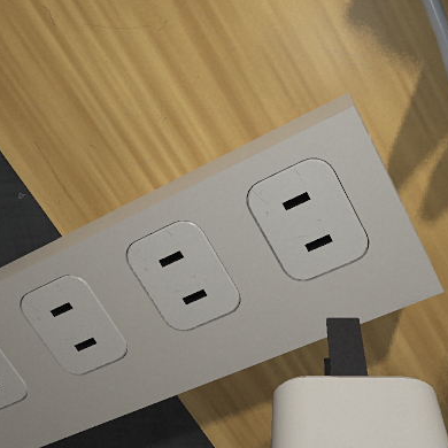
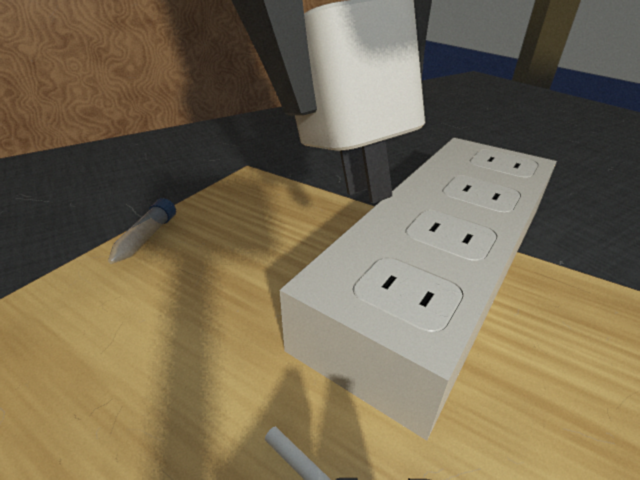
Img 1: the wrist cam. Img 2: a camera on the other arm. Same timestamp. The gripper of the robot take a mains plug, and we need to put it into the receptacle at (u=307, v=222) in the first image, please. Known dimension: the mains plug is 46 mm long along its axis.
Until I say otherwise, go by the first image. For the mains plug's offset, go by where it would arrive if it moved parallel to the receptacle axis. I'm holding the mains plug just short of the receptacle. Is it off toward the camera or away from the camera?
It's off away from the camera.
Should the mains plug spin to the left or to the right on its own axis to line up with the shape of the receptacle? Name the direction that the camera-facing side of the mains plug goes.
left
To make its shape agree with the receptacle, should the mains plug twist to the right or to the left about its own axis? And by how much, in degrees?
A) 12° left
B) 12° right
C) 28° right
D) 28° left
D
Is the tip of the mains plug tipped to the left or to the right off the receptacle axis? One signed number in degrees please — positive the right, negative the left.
-5
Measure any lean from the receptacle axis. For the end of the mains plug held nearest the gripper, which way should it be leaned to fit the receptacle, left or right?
left
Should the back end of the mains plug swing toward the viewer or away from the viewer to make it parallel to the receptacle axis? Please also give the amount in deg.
toward, 17°
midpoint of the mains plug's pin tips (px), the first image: x=340, y=339
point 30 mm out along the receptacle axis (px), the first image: x=300, y=280
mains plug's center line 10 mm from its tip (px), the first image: x=345, y=385
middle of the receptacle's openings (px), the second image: x=407, y=290
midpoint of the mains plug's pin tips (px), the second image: x=369, y=195
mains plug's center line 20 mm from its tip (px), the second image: x=357, y=124
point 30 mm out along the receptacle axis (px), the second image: x=423, y=208
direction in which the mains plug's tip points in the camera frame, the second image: [0.20, 0.90, 0.39]
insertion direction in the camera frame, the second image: [0.00, 0.80, 0.60]
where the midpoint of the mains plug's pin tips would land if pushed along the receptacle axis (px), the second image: x=362, y=272
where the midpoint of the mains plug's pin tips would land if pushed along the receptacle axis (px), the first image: x=338, y=271
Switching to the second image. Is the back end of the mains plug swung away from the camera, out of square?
Yes
